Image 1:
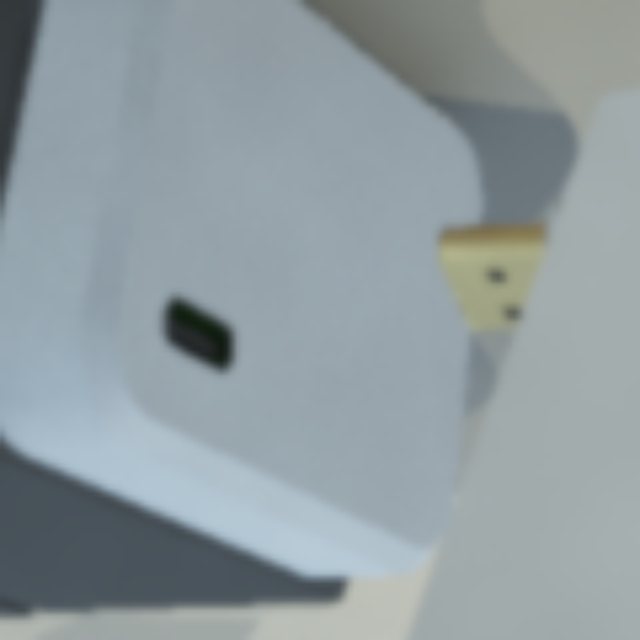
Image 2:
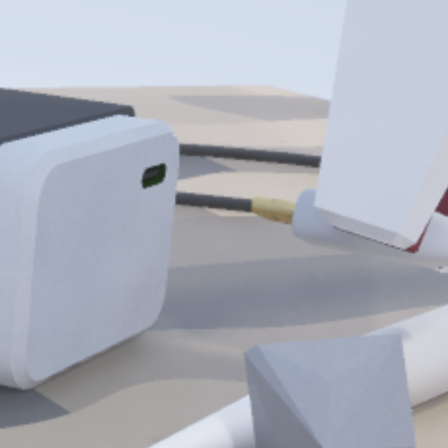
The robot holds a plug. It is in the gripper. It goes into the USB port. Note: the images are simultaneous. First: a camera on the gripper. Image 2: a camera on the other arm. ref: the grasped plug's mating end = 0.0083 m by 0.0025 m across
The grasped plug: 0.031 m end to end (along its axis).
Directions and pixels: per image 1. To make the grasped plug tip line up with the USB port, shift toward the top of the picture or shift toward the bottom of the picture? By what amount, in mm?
Down, 2.1 mm
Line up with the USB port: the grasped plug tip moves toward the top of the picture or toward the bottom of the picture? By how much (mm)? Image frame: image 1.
Down, 2.1 mm
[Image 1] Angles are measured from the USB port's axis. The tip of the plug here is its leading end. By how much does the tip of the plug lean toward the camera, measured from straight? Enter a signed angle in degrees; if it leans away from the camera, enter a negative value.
6°
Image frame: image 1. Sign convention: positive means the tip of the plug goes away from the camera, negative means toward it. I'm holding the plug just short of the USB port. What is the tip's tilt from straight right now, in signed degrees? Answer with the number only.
-6
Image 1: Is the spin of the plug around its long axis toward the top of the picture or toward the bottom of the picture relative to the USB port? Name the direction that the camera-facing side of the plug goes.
Up
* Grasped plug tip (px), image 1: (455, 278)
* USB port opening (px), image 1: (199, 334)
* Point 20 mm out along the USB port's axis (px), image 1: (500, 314)
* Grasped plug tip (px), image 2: (262, 208)
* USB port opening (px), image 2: (154, 175)
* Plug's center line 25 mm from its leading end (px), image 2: (430, 239)
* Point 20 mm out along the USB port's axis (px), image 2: (284, 196)
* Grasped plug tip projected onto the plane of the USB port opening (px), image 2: (153, 190)
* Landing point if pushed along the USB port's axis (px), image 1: (203, 297)
